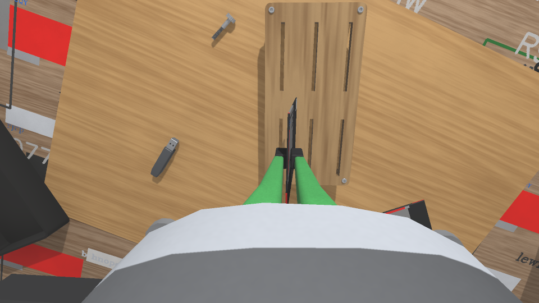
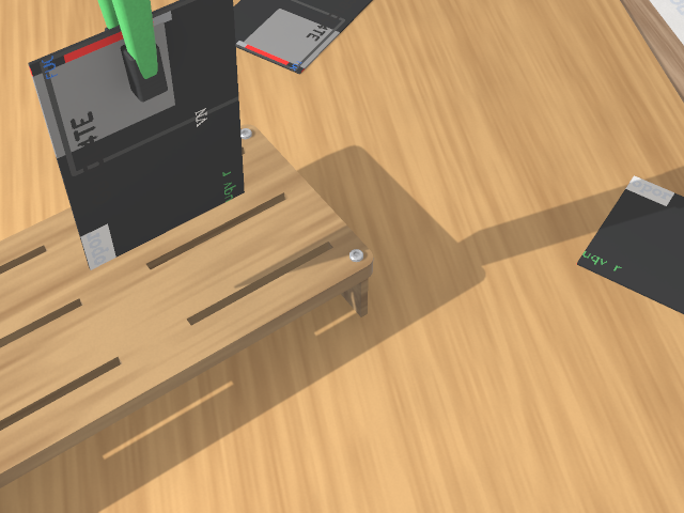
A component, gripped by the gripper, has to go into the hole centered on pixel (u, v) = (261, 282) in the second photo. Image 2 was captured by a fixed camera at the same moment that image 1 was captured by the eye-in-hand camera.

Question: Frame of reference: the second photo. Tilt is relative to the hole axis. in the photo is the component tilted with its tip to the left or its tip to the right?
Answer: left
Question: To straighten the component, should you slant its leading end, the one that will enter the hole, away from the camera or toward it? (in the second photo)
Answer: toward
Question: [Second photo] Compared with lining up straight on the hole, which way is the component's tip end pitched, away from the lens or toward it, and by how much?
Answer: Away from the lens, 5°
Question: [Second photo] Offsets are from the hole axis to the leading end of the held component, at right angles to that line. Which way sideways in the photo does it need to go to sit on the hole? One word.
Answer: right
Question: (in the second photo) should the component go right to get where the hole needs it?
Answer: yes
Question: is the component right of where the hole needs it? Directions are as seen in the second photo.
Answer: no
